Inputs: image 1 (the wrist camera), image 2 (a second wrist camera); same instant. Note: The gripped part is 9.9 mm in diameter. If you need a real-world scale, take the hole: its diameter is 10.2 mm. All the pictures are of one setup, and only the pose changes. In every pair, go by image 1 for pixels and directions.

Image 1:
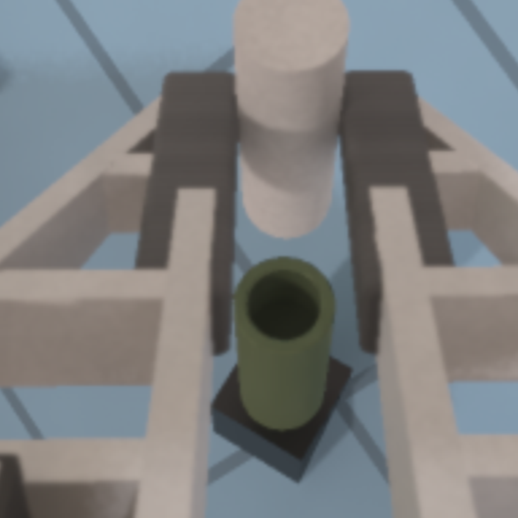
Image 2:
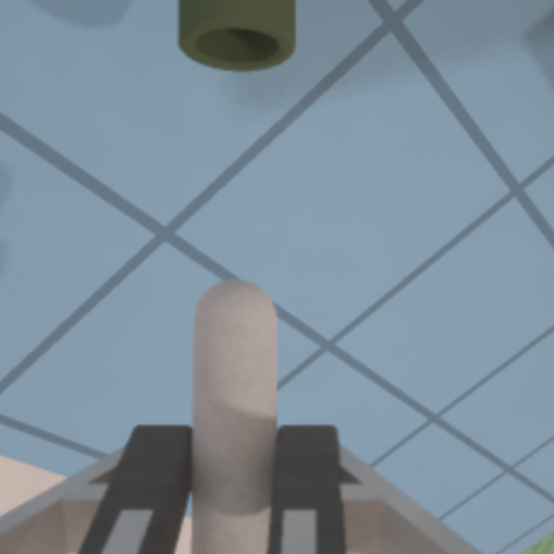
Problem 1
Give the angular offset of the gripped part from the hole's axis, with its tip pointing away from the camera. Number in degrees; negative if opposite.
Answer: 0

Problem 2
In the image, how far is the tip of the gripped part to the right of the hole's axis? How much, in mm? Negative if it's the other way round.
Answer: 0.0

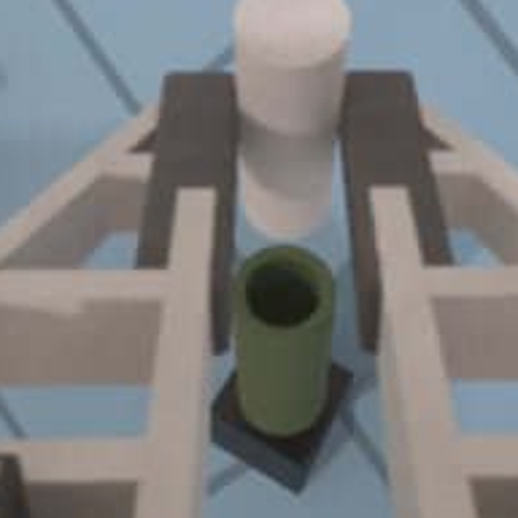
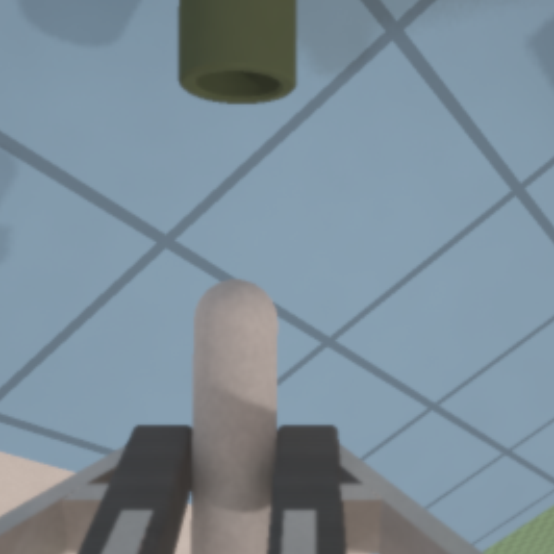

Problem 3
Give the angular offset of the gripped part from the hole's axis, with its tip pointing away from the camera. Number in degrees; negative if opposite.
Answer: +2

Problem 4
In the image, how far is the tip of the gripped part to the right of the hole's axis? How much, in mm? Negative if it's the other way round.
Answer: +0.1

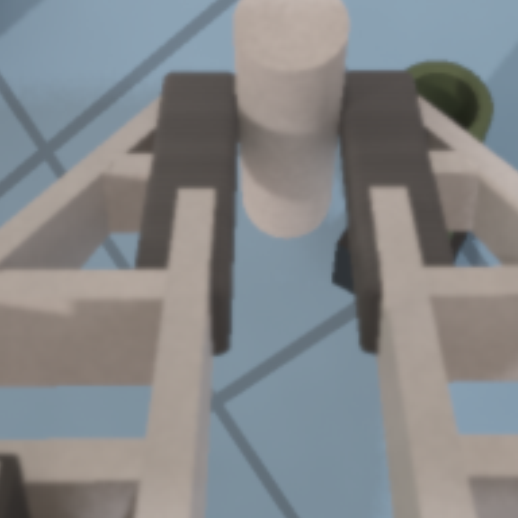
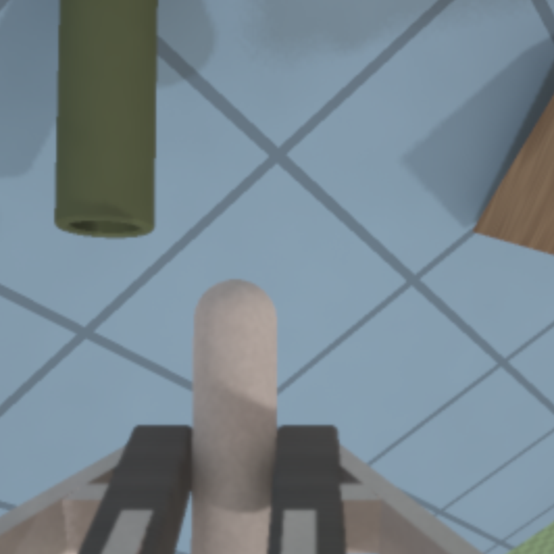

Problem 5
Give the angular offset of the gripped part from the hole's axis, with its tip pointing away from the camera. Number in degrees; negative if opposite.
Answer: 0

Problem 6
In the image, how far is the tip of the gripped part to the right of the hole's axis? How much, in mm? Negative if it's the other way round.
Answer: -16.6

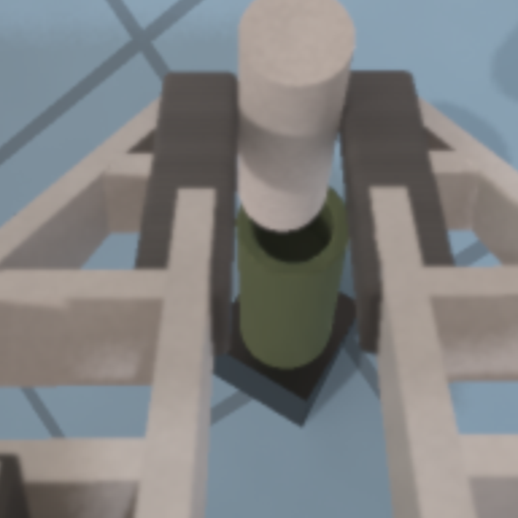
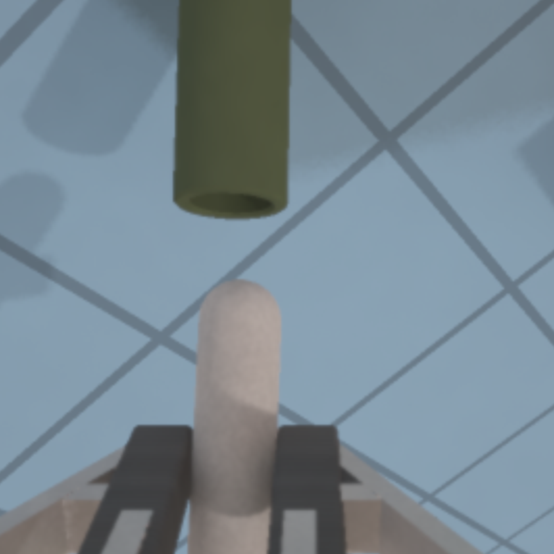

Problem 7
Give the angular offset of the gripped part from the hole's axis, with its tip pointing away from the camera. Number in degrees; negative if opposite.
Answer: +2

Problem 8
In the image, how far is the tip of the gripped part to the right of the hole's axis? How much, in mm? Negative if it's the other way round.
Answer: -1.6

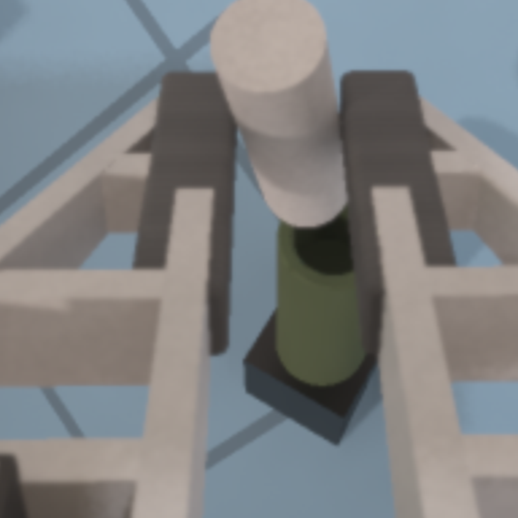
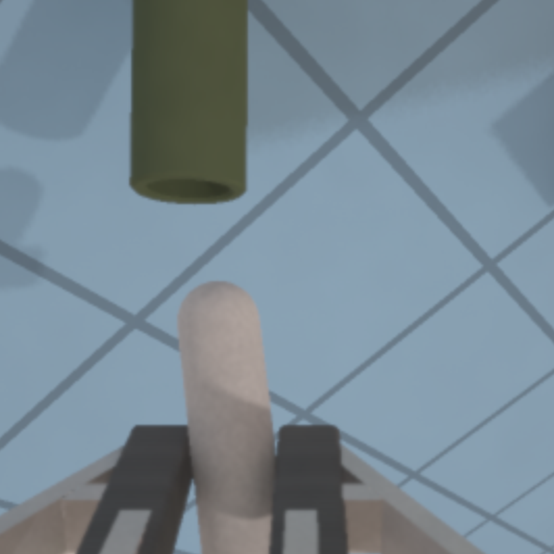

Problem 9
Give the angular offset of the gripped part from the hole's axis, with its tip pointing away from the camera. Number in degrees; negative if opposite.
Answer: +6

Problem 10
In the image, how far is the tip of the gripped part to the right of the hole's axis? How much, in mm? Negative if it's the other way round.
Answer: -3.2

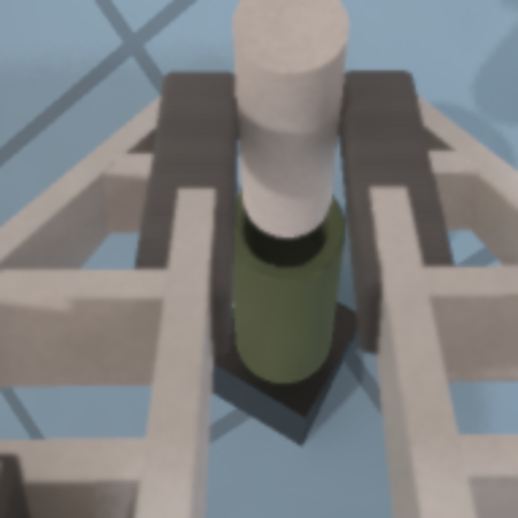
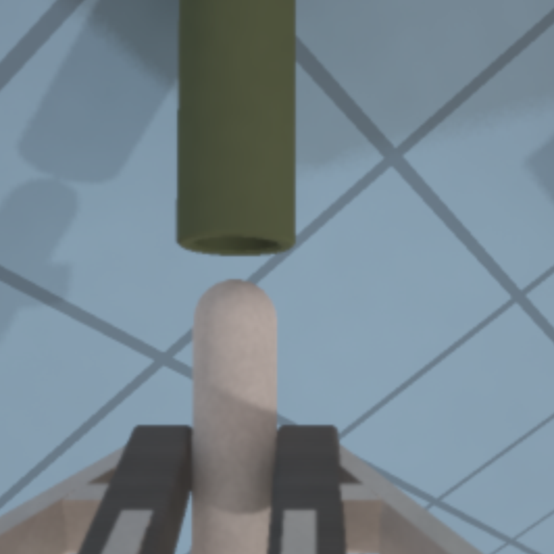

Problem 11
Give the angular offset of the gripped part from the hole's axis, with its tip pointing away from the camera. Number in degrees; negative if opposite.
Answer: 0

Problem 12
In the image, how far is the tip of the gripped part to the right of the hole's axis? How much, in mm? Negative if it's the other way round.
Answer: +0.1
